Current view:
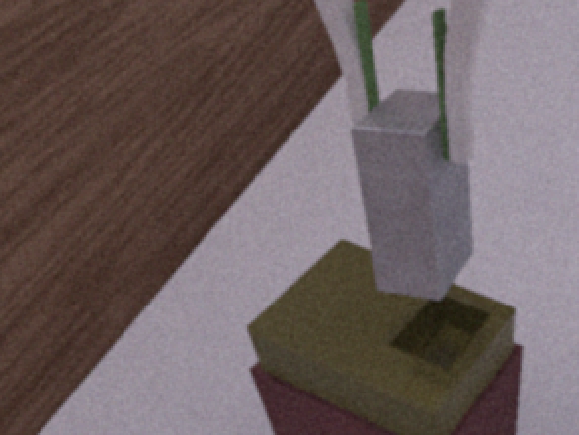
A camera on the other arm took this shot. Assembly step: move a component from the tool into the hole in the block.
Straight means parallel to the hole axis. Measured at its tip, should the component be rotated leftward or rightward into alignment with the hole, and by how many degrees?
Leftward, 2°
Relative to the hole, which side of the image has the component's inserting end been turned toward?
Right
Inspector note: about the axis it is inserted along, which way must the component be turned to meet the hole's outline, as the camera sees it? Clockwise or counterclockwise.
clockwise
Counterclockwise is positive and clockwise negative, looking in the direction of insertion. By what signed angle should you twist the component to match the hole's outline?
-10°
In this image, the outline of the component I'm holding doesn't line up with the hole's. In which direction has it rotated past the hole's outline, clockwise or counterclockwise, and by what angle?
Counterclockwise, 10°.
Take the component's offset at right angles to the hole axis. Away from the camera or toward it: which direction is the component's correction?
Away from the camera.
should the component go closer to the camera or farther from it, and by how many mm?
farther from the camera, 5.5 mm
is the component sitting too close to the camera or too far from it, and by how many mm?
too close to the camera, 5.5 mm
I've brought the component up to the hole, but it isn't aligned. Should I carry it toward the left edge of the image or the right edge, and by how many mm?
The right edge, 3.9 mm
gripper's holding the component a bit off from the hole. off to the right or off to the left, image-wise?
to the left
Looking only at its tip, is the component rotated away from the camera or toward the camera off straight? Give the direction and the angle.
Toward the camera, 10°
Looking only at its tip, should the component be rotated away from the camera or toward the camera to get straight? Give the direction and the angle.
Away from the camera, 10°
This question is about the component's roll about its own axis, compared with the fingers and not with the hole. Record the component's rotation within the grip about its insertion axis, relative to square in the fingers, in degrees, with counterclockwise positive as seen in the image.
+10°
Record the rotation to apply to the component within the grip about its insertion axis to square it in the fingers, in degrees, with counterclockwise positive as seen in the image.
-10°
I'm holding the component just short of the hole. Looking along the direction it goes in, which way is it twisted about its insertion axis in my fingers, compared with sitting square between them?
Counterclockwise
